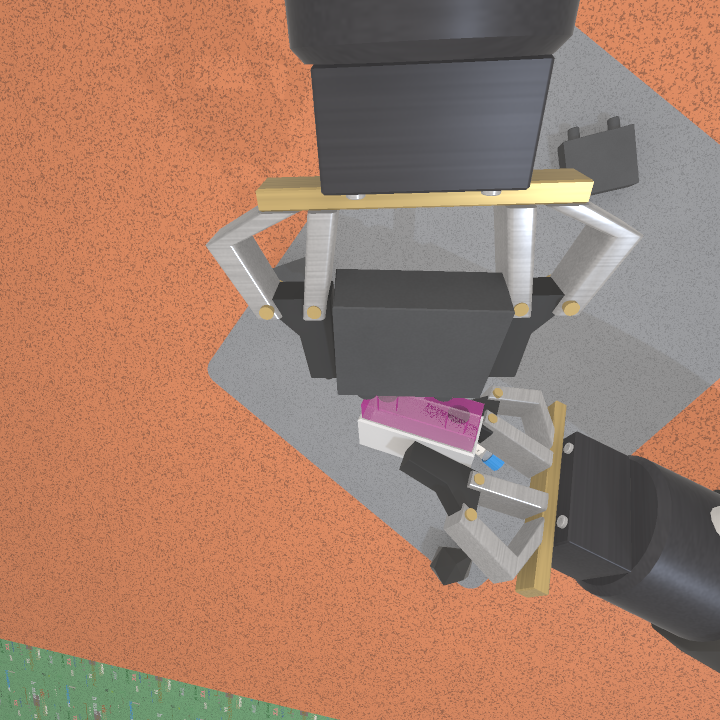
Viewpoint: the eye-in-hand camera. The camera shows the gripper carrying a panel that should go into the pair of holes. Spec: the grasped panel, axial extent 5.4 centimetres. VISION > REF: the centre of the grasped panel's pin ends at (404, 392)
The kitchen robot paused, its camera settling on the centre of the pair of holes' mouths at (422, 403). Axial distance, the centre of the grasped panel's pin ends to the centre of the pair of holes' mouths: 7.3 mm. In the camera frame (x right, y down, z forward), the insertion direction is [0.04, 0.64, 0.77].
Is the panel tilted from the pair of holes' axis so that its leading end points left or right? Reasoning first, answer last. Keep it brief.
Leading end at (404, 392)
50 mm back along its center line: (420, 298)
If it were straight, that would be at (411, 296)
The difference has a component of 9.1 px right
At about 3.33 px/mm, that's 9.1 / 3.33 = 2.7 mm
Its tail end leans asin(2.7 / 50) = 3° that way, so its leading end points left
=> left
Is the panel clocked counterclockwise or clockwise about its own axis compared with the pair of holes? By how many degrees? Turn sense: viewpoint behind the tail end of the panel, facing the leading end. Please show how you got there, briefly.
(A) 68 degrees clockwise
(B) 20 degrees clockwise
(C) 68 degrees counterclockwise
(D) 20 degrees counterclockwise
Across its leading end, its midline runs from (356, 391) to (453, 393)
Matched to the pair of holes, that would run from (359, 378) to (452, 407)
So it's rolled about 20° counterclockwise
=> D
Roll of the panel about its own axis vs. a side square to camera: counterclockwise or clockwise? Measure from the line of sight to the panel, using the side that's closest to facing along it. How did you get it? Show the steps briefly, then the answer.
Across its leading end, its midline runs from (356, 391) to (453, 393)
Square to the camera, that would run from (357, 384) to (453, 400)
So it's rolled about 10° counterclockwise
=> counterclockwise
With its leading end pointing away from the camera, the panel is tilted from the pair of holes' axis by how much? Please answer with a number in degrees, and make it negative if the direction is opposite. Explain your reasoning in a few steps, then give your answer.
If it were straight, the panel would be seen about 35° from end-on
It's seen about 35° from end-on
Its tail end leans 35 - 35 = 0°
=> 0
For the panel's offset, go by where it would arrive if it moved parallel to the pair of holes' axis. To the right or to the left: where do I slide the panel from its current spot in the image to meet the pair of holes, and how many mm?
To the right, 7.4 mm
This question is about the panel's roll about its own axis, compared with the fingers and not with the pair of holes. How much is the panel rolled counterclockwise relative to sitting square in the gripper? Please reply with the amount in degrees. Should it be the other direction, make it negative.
0
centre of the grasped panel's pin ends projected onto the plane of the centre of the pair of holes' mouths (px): (404, 402)
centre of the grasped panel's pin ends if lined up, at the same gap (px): (423, 393)
